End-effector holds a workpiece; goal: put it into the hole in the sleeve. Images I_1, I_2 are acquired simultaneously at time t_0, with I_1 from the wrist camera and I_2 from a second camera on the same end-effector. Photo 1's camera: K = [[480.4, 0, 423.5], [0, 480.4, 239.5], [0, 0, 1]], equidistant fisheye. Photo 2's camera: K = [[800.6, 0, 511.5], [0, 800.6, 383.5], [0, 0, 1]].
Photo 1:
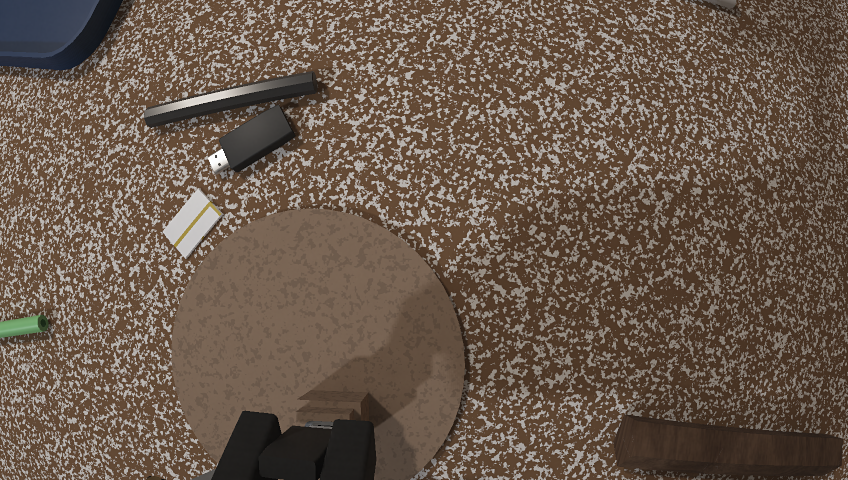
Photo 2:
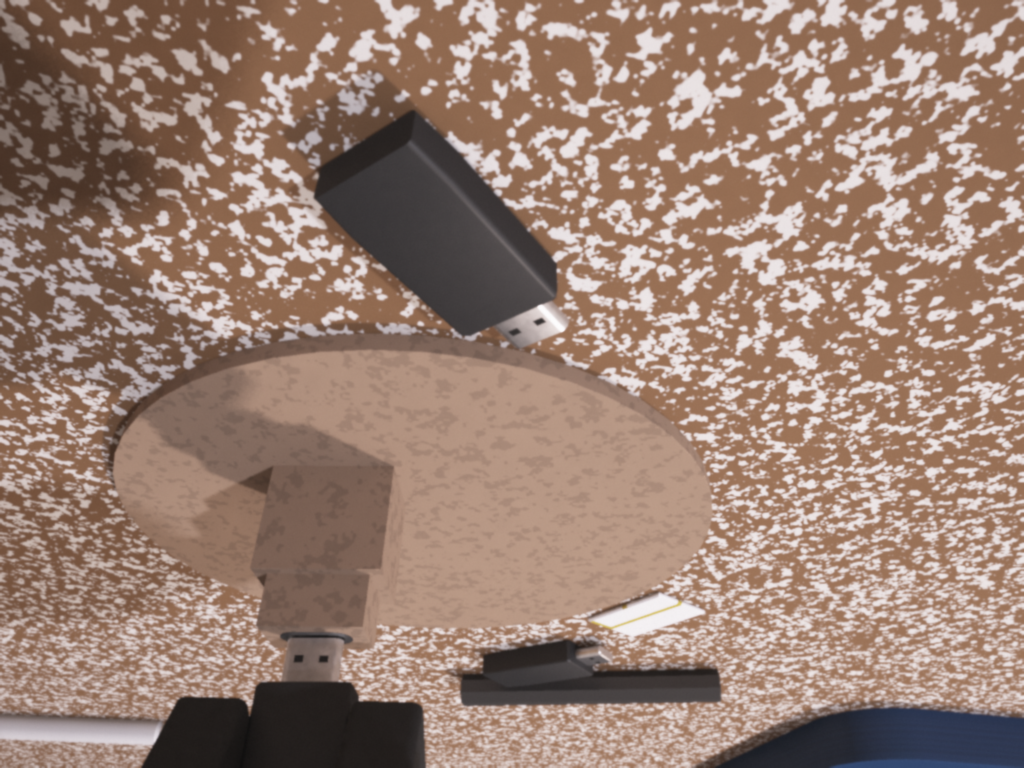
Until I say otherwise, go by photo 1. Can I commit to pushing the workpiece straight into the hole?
Yes. It's lined up and straight, so guide it straight in.
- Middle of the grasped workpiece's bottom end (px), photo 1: (322, 430)
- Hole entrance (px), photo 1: (322, 429)
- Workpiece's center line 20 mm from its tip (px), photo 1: (302, 451)
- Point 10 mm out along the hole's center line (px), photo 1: (314, 438)
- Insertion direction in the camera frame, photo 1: [0.02, 0.14, 0.99]
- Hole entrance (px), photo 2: (316, 637)
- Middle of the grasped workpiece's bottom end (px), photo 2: (316, 639)
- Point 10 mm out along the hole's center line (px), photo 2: (304, 707)
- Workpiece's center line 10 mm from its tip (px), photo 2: (305, 709)
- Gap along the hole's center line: 0.2 mm
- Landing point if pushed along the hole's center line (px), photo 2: (316, 637)
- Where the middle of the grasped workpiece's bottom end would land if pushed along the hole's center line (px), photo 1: (322, 429)
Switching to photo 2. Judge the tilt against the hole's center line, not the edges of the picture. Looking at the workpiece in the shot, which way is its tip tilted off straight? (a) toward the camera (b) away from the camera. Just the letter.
b
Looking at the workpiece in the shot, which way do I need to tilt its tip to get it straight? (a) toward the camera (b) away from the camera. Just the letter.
a
